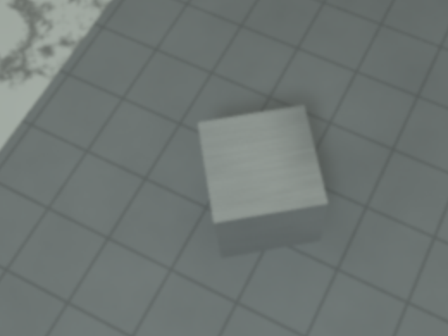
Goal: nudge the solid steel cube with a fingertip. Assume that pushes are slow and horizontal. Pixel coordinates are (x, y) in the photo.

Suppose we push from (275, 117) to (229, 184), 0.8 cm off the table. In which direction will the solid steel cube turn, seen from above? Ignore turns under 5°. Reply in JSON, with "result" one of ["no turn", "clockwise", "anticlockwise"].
{"result": "anticlockwise"}
